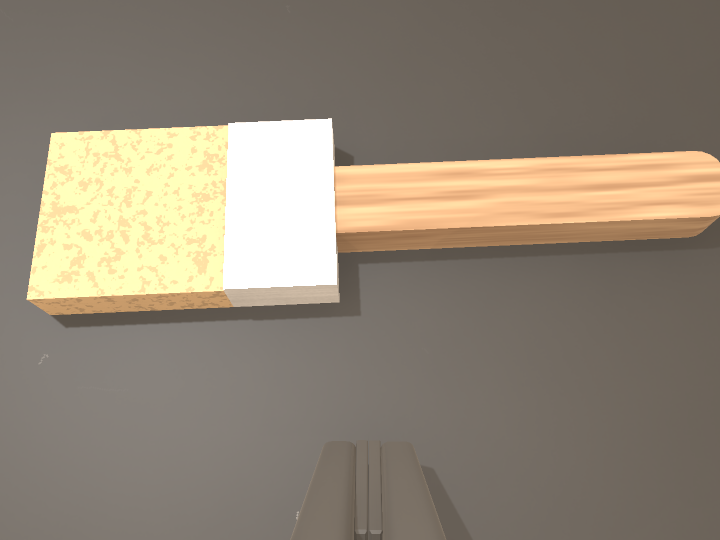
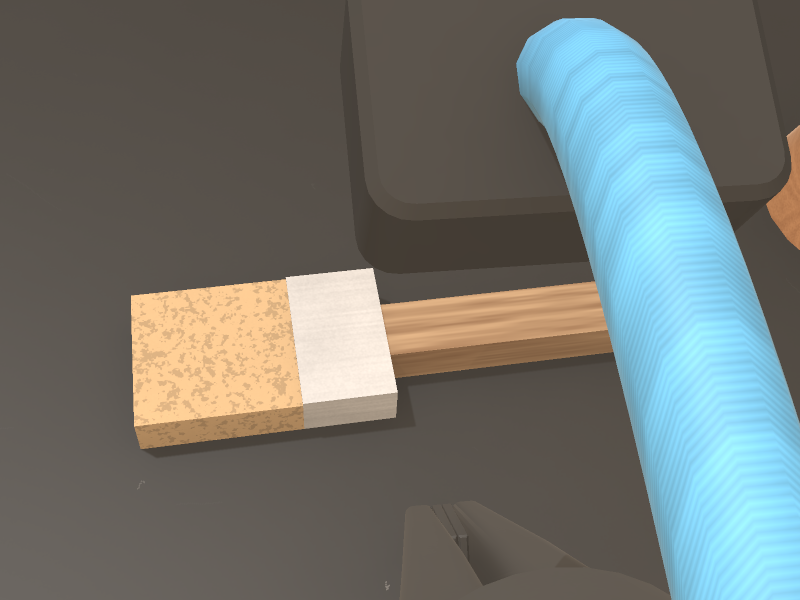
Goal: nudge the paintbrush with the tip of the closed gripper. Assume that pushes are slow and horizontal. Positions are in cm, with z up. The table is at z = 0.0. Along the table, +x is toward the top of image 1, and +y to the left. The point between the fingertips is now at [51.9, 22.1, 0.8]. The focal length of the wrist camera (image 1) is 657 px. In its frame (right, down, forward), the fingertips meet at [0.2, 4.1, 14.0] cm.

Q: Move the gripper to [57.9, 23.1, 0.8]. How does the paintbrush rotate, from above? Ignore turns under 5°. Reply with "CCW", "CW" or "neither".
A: neither

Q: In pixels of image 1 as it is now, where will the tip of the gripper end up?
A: [324, 209]

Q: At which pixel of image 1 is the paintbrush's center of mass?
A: [323, 210]

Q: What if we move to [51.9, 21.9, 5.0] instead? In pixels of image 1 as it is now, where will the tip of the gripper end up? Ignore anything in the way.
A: [382, 436]
